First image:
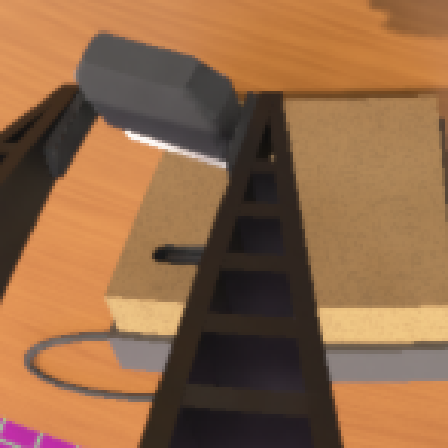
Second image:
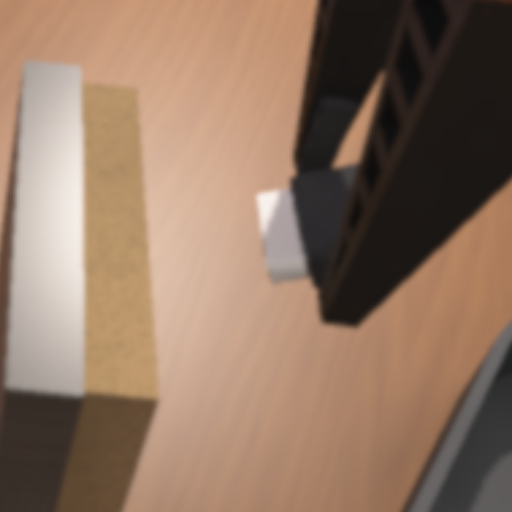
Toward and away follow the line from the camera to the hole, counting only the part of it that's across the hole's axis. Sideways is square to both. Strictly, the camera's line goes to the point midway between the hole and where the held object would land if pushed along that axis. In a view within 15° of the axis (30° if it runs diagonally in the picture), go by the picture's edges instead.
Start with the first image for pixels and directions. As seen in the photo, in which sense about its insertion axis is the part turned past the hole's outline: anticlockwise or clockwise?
clockwise
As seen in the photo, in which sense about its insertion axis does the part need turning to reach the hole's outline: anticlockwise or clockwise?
anticlockwise
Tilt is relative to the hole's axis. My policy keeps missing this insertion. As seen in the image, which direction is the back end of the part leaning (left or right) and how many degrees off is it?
Left, 9 degrees
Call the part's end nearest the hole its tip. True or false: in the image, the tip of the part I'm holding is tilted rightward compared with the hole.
True
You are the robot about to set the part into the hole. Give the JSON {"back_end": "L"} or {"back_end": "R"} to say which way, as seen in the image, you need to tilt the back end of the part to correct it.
{"back_end": "R"}
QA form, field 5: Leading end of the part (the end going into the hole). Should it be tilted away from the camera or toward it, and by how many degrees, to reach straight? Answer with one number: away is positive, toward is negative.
-23°
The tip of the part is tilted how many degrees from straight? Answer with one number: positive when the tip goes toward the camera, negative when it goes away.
-23°
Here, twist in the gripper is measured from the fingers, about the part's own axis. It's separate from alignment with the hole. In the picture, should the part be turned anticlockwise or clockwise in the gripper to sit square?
anticlockwise
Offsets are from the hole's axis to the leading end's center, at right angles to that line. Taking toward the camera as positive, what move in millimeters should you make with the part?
5.0 mm
